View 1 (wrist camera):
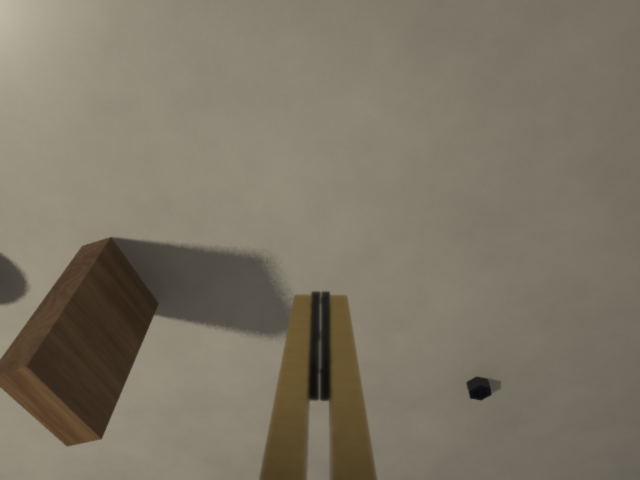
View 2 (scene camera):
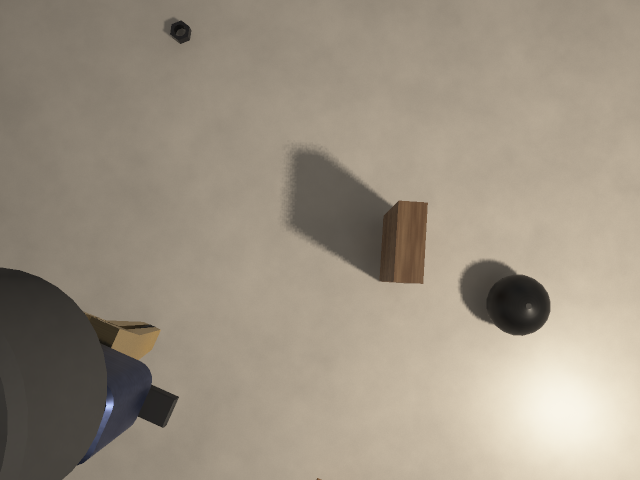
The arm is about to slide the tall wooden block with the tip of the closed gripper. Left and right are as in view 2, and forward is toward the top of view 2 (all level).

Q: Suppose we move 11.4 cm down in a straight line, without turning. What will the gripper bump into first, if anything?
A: Nothing
